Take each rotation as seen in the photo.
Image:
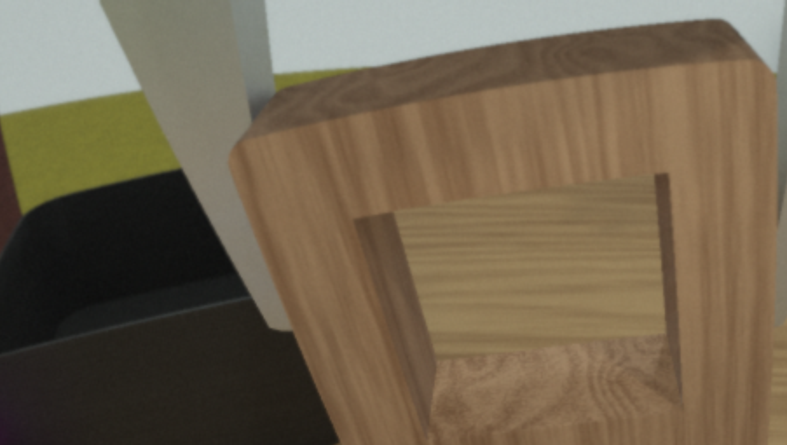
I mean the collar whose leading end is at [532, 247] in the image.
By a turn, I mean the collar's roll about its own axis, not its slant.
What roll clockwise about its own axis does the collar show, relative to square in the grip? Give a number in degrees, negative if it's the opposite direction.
-9

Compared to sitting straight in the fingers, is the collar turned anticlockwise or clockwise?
anticlockwise
